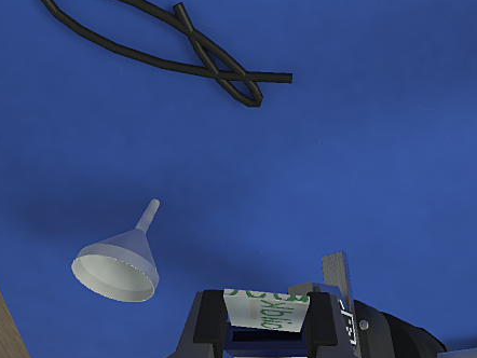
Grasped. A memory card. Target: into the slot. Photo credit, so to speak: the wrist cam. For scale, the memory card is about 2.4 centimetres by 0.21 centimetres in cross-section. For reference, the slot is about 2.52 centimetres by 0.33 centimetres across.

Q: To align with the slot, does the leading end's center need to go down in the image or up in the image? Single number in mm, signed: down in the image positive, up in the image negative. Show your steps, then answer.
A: Leading end at (265, 325), slot at (265, 335)
Gap along the axis ≈ 4.9 mm
Pushed straight in, it lands at (268, 329)
Its miss has a component of 5.4 px up in the image
Scale that way ≈ 2.9 px/mm
Offset = 5.4 / 2.9 = 1.9 mm
So: 1.9
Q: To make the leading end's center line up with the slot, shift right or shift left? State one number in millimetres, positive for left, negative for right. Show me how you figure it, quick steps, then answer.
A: Leading end at (265, 325), slot at (265, 335)
Gap along the axis ≈ 4.9 mm
Pushed straight in, it lands at (268, 329)
Its miss has a component of 2.2 px right
Scale that way ≈ 2.71 px/mm
Offset = 2.2 / 2.71 = 0.8 mm
So: 0.8
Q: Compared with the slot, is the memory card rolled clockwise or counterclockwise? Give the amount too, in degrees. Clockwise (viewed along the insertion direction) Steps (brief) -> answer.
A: Across its leading end, its midline runs from (232, 322) to (299, 329)
Matched to the slot, that would run from (231, 324) to (299, 327)
So it's rolled about 4° clockwise
So: Clockwise, 4°
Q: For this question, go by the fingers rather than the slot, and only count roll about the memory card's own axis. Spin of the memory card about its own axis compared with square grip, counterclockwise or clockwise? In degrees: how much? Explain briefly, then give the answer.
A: Across its leading end, its midline runs from (232, 322) to (299, 329)
Square in the fingers, that would run from (231, 325) to (299, 326)
So it's rolled about 4° clockwise
So: Clockwise, 4°
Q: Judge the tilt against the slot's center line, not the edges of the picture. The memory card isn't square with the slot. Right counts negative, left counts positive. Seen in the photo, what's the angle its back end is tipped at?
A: -11°
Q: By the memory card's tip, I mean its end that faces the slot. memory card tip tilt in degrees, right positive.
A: -11
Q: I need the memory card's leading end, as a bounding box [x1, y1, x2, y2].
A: [231, 319, 299, 332]
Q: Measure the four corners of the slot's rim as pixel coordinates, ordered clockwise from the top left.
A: (232, 330), (300, 329), (300, 339), (231, 340)
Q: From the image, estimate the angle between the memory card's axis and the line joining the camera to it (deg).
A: 14°
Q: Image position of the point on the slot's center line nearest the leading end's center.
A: (263, 331)
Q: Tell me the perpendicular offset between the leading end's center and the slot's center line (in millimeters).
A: 2.0 mm
